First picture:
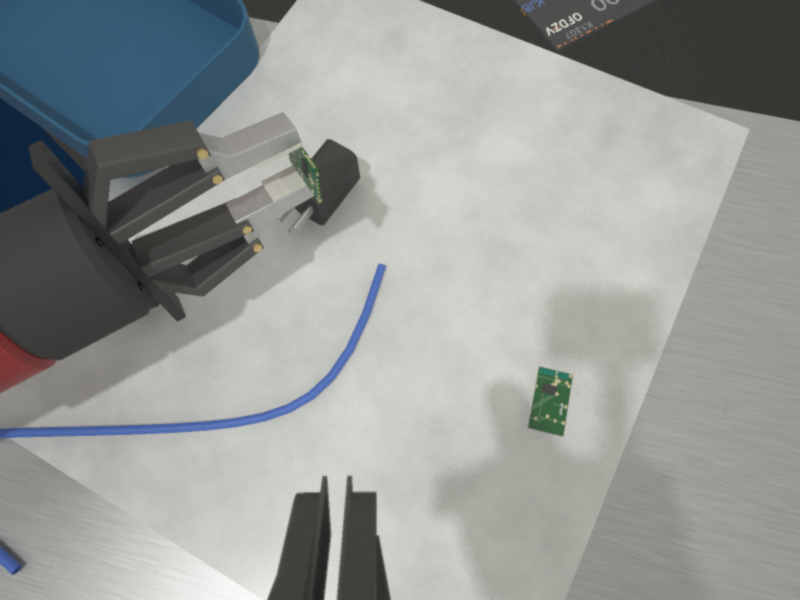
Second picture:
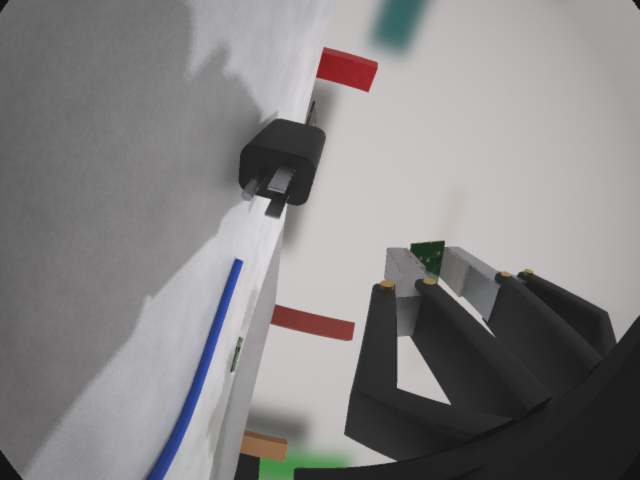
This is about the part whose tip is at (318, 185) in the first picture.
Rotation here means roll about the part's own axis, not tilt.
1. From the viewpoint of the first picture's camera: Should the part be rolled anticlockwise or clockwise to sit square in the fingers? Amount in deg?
12 deg anticlockwise
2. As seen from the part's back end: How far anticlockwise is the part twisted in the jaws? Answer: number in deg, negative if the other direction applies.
12
